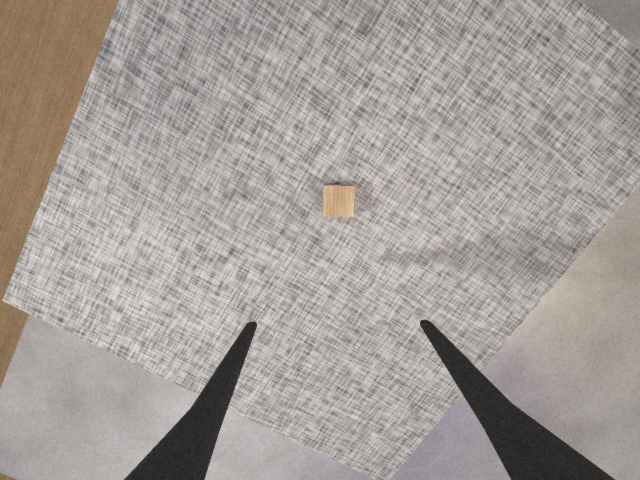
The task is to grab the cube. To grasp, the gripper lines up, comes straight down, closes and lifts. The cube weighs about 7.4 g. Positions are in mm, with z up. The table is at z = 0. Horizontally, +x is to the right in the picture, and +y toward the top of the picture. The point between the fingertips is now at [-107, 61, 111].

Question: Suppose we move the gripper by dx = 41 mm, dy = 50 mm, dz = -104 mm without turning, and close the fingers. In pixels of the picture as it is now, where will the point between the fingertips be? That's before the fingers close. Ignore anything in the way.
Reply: [380, 202]

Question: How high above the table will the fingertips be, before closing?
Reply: 7 mm

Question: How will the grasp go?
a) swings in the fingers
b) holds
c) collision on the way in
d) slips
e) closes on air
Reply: c

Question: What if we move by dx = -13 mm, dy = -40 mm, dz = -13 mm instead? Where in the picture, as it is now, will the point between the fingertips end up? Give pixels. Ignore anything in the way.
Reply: [312, 375]

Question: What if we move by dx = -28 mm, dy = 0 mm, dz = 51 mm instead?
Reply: [265, 404]
